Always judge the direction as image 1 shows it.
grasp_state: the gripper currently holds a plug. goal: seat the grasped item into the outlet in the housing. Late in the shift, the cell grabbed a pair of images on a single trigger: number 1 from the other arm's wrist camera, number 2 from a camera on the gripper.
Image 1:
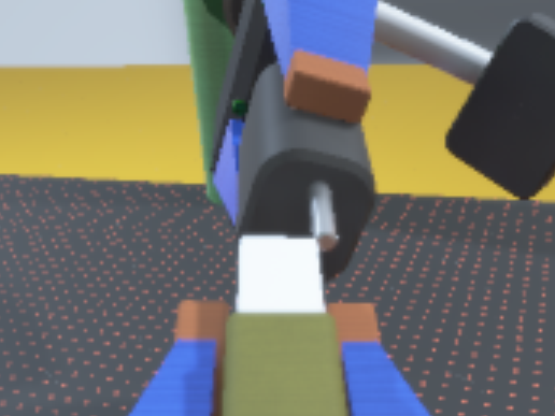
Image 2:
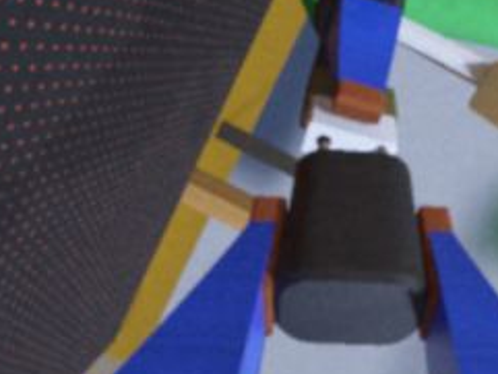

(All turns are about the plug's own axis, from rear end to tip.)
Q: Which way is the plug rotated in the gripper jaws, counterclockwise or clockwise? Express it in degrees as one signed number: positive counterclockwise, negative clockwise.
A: 0.0
